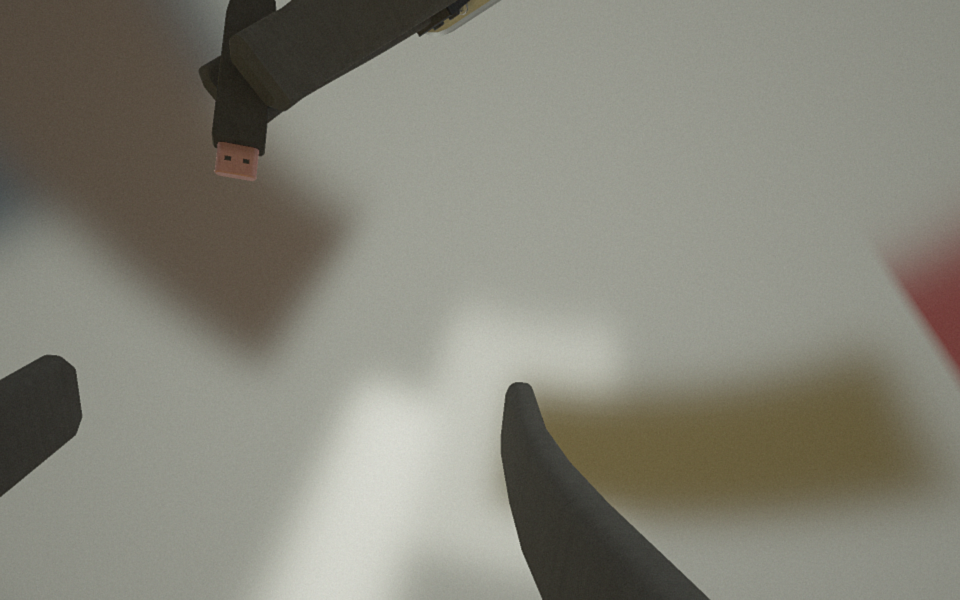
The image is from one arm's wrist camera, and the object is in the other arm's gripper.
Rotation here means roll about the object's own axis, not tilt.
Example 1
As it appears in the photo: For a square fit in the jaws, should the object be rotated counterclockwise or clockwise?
clockwise
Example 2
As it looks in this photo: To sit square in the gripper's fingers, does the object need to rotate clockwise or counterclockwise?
clockwise
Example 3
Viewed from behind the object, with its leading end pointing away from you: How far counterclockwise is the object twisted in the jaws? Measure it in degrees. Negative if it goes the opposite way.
-26
